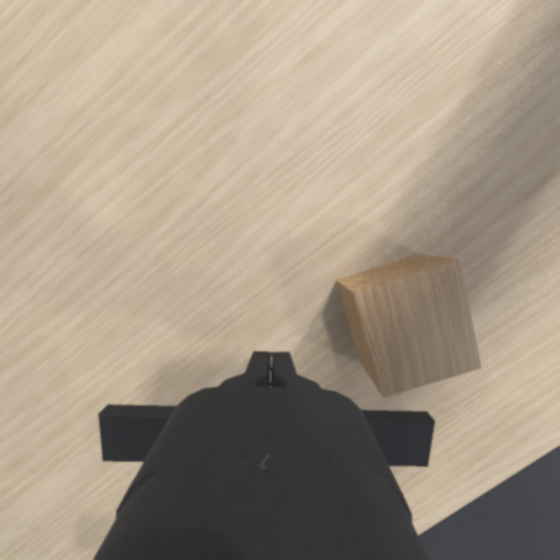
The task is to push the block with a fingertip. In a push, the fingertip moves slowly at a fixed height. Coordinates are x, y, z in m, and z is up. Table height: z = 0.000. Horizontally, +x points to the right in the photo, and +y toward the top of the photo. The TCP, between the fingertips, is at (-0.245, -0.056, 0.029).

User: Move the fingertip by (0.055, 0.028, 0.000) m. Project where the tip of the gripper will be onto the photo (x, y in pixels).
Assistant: (377, 318)

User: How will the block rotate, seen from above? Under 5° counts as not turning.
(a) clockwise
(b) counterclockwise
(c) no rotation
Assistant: a

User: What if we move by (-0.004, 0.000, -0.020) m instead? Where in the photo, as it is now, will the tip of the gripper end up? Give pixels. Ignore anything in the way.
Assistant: (264, 352)

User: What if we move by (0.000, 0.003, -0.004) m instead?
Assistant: (270, 360)

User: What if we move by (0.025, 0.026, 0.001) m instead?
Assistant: (319, 323)
